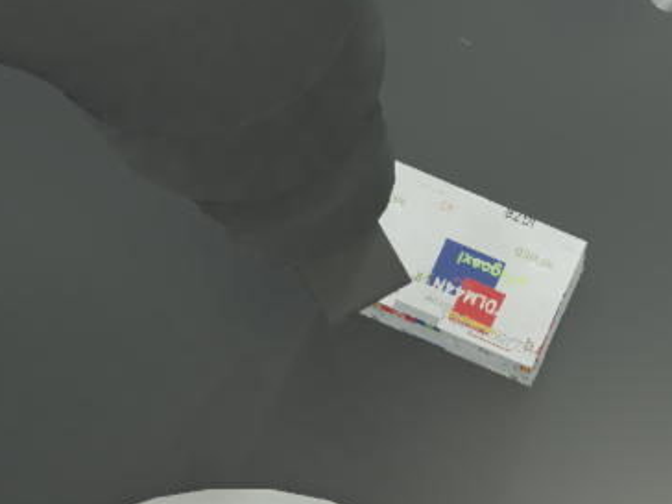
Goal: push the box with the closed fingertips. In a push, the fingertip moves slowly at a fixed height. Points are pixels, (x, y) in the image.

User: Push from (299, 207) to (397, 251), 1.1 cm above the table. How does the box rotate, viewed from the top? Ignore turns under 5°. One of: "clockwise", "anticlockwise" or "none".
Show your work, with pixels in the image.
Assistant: In the image, it goes mostly right.
The center of mass is at (454, 272). Projected to the push's height, it's at (455, 279).
The push's line passes through the center of mass.
Pushing right, through the center of mass, slides it with almost no turn.
Answer: none
